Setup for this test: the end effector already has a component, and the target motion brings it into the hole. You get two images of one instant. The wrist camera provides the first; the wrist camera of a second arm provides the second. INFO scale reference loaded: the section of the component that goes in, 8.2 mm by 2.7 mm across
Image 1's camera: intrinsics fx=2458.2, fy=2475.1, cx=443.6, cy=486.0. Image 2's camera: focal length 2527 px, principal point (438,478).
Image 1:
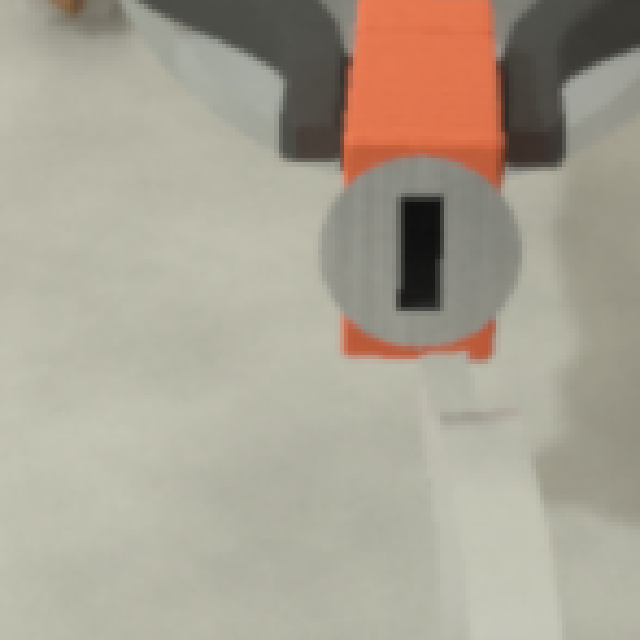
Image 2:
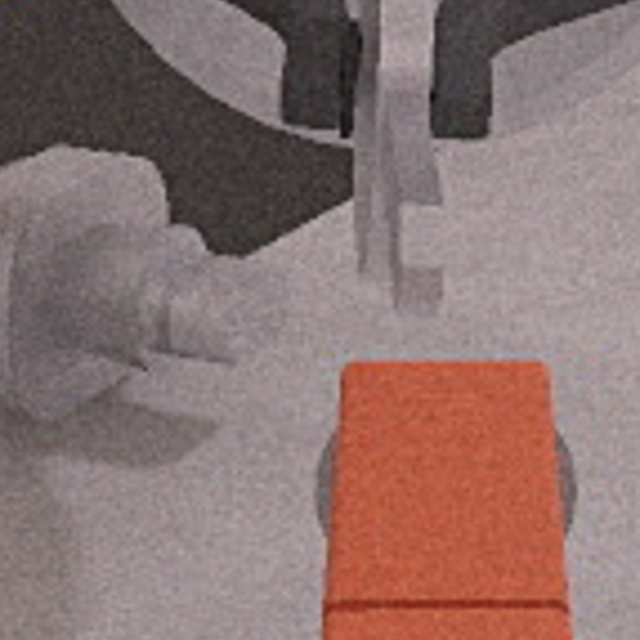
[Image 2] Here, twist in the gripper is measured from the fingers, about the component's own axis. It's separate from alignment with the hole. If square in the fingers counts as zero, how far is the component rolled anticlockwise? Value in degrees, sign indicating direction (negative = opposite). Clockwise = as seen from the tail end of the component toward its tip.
-1
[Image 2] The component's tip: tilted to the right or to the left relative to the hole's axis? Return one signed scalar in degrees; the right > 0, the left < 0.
4
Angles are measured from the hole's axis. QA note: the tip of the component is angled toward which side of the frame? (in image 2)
Right
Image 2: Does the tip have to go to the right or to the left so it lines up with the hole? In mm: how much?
1 mm right
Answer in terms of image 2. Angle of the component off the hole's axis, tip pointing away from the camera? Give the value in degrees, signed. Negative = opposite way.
0
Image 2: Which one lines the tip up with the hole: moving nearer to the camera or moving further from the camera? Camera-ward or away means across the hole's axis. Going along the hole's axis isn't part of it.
further
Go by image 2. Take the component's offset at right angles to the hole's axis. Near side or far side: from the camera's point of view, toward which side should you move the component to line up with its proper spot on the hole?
Far side
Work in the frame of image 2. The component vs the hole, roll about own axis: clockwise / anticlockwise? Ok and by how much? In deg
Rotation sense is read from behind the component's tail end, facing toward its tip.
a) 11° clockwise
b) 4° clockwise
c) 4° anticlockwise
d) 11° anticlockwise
c
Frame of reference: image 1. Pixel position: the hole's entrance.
(420,253)
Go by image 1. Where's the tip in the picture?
(443,395)
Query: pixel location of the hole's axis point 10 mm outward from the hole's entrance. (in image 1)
(419,310)
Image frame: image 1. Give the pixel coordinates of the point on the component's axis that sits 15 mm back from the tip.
(462,510)
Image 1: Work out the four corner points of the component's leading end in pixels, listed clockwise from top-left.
(419,378), (464,374), (466,412), (421,415)
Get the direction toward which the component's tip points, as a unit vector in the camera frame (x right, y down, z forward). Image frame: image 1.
[-0.07, -0.45, 0.89]
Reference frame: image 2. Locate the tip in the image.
(421,283)
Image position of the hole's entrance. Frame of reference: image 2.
(445,494)
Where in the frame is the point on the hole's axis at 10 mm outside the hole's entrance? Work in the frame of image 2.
(445,411)
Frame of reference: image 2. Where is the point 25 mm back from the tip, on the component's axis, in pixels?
(399,142)
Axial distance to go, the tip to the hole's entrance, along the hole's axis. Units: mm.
26 mm
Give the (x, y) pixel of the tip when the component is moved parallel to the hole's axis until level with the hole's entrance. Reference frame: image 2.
(418,474)
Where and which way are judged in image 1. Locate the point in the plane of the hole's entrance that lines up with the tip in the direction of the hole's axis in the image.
(442,237)
